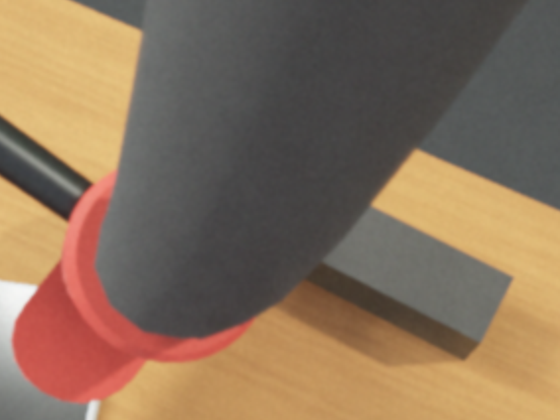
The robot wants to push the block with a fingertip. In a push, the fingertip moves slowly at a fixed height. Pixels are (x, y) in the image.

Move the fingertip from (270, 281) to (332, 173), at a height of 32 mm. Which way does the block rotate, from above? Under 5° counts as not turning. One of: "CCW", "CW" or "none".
CW
